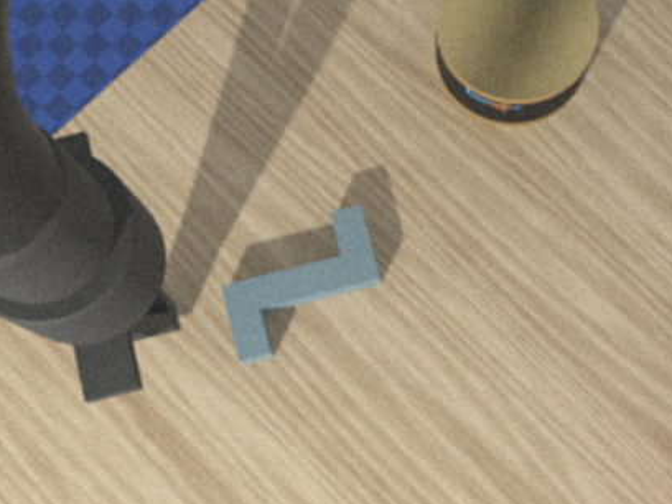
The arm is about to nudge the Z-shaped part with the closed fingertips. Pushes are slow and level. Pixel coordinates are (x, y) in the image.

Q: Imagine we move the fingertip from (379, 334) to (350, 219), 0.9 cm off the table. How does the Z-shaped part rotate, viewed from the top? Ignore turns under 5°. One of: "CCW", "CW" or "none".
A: CCW

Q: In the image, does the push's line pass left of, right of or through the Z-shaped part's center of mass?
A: Right of it

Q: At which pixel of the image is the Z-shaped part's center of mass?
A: (302, 285)

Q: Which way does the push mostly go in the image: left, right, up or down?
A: up
